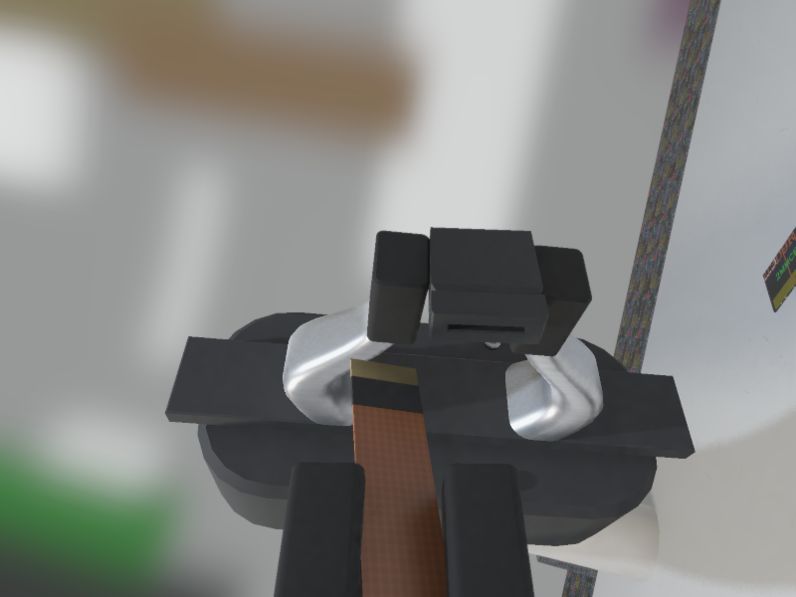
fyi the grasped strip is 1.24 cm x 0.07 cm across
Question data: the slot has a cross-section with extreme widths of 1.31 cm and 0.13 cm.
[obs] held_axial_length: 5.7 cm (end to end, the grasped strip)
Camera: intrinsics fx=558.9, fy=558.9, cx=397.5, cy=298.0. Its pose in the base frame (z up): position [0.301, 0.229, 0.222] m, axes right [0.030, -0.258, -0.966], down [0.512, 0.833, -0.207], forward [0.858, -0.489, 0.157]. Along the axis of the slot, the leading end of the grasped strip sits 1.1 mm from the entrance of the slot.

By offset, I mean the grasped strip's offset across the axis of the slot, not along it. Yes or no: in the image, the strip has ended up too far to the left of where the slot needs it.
Yes
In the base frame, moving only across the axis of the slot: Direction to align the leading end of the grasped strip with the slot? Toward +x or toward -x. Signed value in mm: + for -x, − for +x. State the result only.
8.4
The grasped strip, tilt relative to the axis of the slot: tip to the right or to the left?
Left
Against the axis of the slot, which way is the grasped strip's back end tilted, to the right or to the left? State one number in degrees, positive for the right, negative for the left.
8
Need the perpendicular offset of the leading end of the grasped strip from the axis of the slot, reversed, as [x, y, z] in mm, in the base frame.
[-8.4, -6.2, -17.0]
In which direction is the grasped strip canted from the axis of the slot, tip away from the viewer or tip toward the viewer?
Away
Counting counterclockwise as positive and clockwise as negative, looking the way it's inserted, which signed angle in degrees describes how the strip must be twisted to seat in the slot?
19°
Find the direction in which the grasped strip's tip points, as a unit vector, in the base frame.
[0.29, -0.89, 0.35]
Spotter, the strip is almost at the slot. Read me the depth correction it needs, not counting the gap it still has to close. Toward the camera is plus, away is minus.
+8.1 mm
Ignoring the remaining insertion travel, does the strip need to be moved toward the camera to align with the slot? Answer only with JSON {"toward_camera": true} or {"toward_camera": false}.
{"toward_camera": true}
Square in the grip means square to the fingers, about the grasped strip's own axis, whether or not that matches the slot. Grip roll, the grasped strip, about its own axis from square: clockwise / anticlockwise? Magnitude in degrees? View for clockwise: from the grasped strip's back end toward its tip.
Clockwise, 20°
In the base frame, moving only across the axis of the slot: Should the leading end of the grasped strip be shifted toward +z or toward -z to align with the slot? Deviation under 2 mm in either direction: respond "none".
-z
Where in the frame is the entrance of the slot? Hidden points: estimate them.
(487, 329)
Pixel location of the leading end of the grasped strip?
(383, 364)
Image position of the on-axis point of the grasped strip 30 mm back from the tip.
(400, 525)
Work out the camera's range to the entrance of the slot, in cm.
9.6 cm
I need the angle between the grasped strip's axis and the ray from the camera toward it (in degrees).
49°
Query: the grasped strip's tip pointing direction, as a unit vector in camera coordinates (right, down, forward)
[-0.10, -0.67, 0.74]
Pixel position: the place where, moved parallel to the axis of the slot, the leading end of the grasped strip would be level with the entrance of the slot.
(383, 359)
